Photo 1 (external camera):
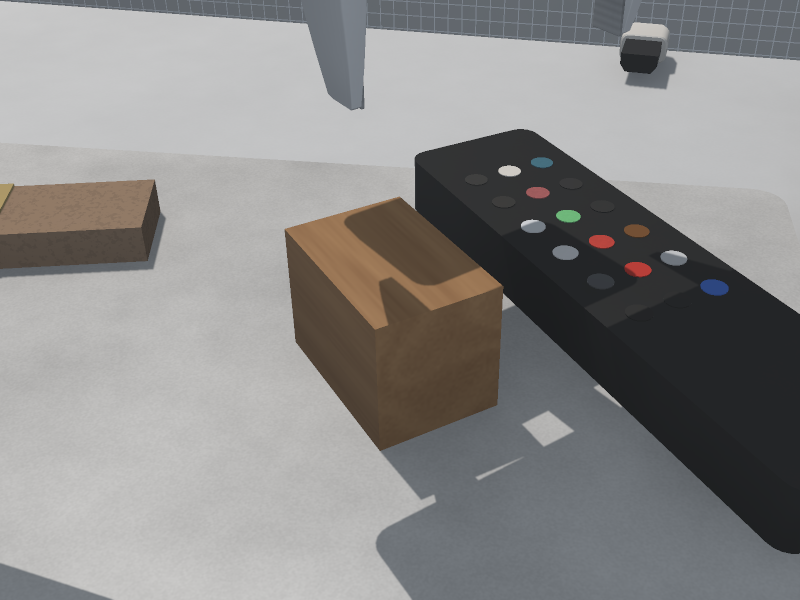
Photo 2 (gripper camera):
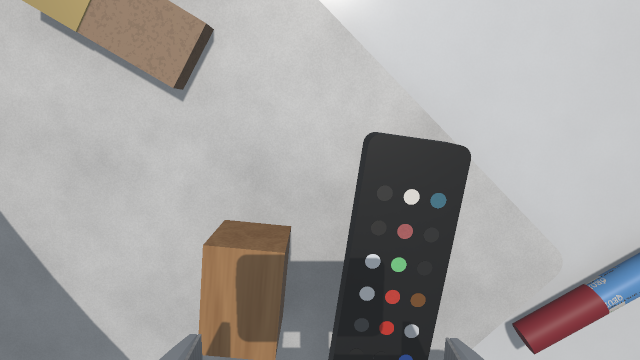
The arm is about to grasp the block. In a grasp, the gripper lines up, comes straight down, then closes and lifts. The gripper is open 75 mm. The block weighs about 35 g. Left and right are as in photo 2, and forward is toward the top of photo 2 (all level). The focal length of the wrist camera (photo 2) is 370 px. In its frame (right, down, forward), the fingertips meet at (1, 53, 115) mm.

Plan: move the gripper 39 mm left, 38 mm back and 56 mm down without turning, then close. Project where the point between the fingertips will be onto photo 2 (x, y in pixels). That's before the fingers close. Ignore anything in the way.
(240, 347)

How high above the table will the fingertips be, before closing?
18 mm

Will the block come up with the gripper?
No

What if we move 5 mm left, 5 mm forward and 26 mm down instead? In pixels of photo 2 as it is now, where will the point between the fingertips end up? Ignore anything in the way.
(309, 292)

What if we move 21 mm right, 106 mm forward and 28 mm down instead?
(386, 9)

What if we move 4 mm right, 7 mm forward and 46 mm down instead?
(331, 267)

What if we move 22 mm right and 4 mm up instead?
(397, 358)

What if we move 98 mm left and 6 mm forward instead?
(1, 334)

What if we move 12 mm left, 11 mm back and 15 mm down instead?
(288, 350)

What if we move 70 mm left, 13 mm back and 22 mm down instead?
(134, 345)

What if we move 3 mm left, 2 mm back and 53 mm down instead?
(315, 278)
